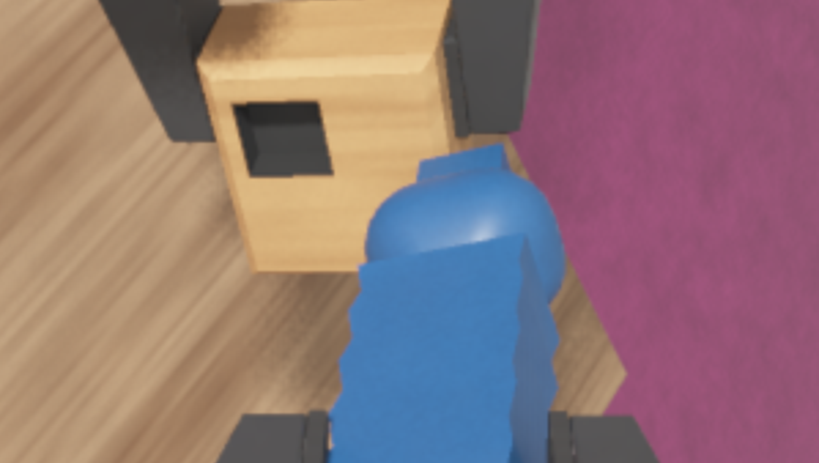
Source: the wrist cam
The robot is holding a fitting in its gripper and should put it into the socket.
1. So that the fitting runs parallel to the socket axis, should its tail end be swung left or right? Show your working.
Leading end at [472, 185]
30 mm back along its center line: [456, 335]
If it were straight, that would be at [437, 340]
The difference has a component of 16.2 px right
At about 8.93 px/mm, that's 16.2 / 8.93 = 1.8 mm
Its tail end leans asin(1.8 / 30) = 3° that way, so its leading end points left
=> left

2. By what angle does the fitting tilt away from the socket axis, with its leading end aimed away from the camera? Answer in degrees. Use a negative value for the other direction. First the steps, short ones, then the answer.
If it were straight, the fitting would be seen about 36° from end-on
It's seen about 34° from end-on
Its tail end leans 36 - 34 = 2° toward the camera, so its leading end points away from the camera
=> 2

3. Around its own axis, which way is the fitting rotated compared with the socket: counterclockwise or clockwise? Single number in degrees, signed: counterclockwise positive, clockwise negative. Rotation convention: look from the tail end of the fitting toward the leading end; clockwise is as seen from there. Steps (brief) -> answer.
Across its leading end, its midline runs from [433, 192] to [512, 176]
Matched to the socket, that would run from [432, 187] to [513, 182]
So it's rolled about 9° counterclockwise
=> 9
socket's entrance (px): [283, 139]
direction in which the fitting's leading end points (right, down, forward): [0.09, -0.64, 0.76]
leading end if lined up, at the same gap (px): [282, 142]
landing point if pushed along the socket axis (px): [473, 182]
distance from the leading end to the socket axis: 24.6 mm
